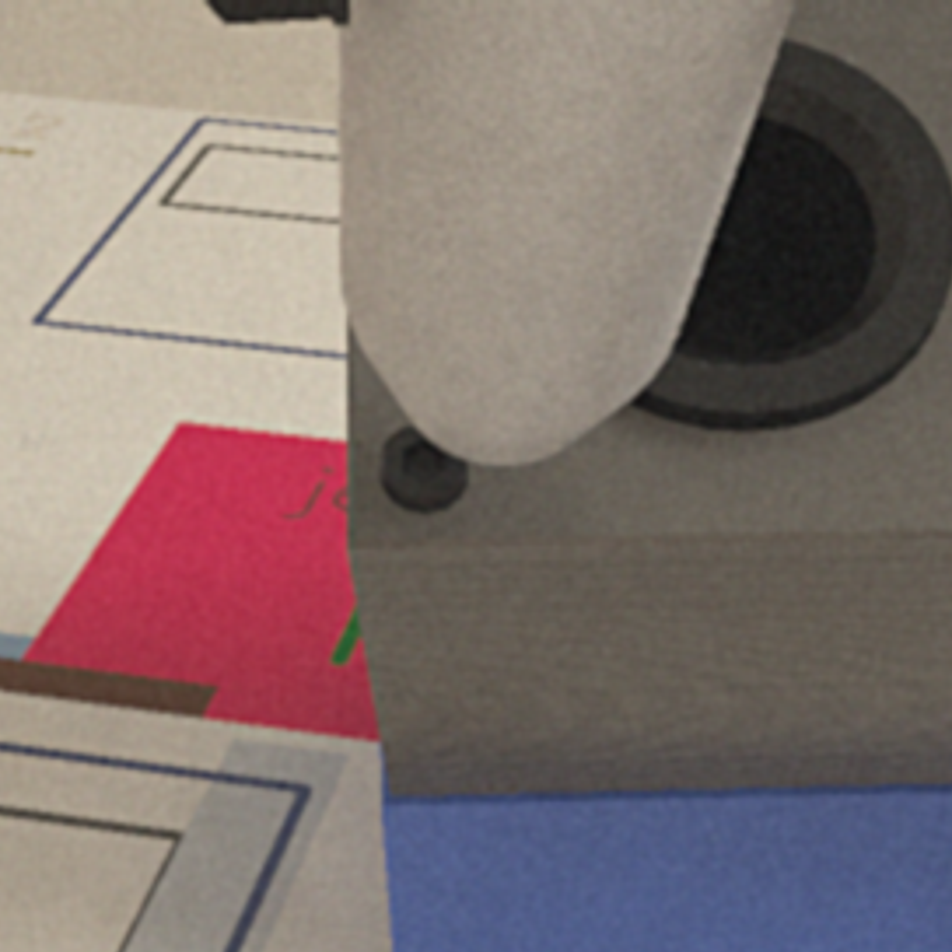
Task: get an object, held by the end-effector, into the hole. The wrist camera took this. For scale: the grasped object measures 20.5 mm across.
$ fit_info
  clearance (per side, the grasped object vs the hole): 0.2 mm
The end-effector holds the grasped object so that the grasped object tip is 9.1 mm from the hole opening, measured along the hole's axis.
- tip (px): (499, 363)
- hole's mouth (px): (737, 215)
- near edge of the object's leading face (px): (488, 464)
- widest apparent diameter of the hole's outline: 288 px
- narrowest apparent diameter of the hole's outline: 242 px
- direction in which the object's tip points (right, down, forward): [-0.13, 0.21, 0.97]
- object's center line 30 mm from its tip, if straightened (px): (494, 47)
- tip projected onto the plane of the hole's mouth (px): (500, 433)

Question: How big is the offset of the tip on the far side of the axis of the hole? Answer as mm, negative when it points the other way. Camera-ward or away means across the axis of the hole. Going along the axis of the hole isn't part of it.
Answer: -19.5

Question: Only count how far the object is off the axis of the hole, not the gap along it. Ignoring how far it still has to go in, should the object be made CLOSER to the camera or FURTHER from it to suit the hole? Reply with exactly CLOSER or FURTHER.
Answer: FURTHER

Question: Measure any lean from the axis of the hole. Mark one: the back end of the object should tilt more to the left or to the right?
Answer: left

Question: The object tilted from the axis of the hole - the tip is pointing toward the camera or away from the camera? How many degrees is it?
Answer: away, 6.0°

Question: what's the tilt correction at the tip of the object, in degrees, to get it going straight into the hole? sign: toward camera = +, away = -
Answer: +6.0°
